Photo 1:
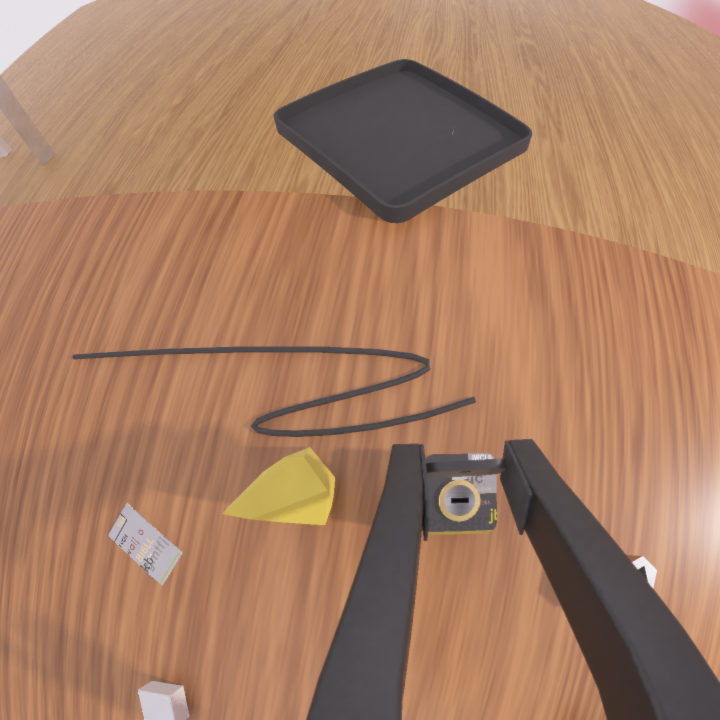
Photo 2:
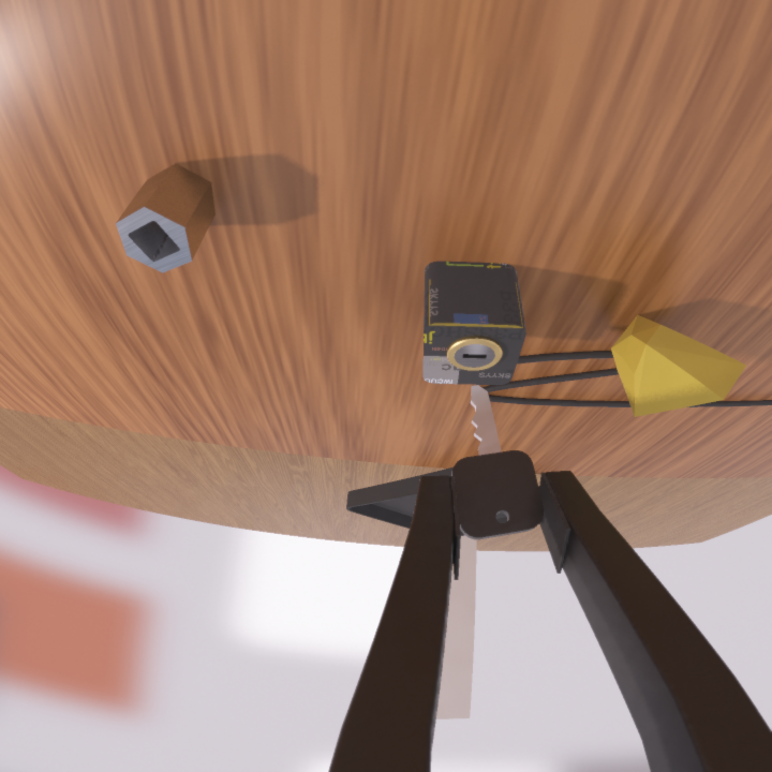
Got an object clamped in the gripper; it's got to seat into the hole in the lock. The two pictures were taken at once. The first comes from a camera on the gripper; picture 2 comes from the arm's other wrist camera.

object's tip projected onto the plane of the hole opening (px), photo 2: [474, 371]
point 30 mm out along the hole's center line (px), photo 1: [475, 497]
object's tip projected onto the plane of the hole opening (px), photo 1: [458, 478]
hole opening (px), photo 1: [460, 500]
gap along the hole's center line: 6.1 mm
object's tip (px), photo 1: [460, 477]
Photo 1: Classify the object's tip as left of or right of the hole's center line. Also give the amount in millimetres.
0.4 mm left
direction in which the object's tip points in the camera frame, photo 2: [-0.09, -0.85, 0.52]
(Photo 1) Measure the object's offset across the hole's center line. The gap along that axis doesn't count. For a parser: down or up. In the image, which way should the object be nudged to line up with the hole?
down
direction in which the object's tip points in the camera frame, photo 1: [0.21, 0.35, 0.91]
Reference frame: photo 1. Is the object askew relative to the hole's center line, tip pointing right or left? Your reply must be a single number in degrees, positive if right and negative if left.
+9
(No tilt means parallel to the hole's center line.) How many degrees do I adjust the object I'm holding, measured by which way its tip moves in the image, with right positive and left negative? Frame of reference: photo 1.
-9°
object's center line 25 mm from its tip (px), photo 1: [462, 472]
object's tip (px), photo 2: [474, 387]
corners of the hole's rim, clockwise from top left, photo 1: [451, 497], [468, 497], [468, 502], [451, 503]
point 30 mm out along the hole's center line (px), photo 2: [477, 440]
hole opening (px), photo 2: [474, 356]
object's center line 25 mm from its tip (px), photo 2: [489, 454]
